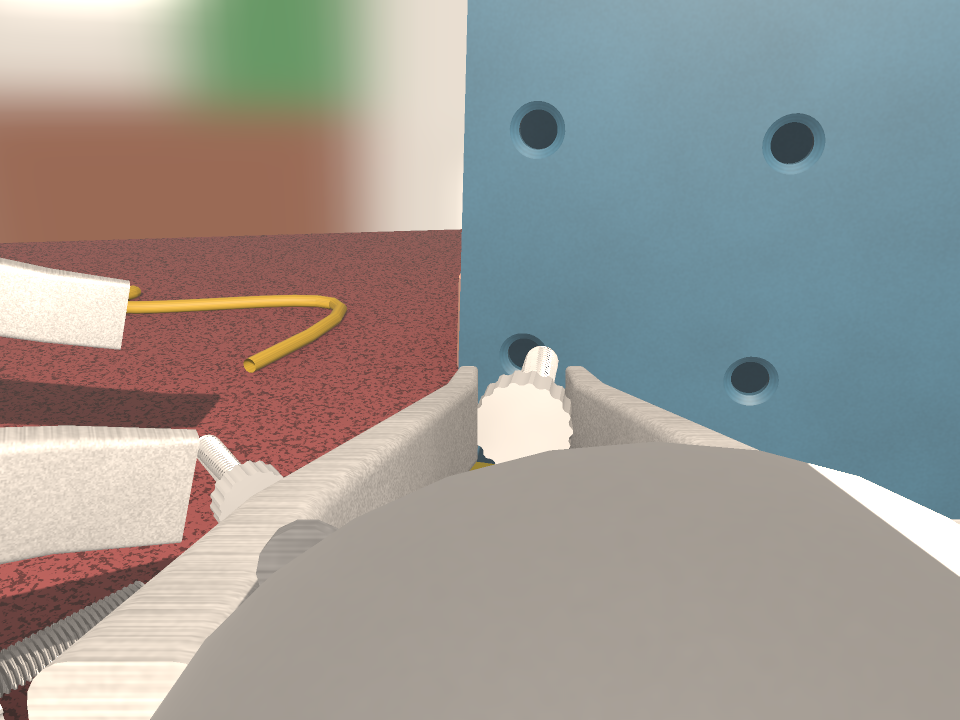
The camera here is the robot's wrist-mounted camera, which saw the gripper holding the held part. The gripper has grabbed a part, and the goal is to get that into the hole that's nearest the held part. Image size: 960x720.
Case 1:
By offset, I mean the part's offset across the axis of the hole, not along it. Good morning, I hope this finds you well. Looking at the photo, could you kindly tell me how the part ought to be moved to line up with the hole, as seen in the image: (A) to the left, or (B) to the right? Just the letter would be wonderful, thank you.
A
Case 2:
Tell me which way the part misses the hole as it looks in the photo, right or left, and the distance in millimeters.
Right, 4.3 millimeters
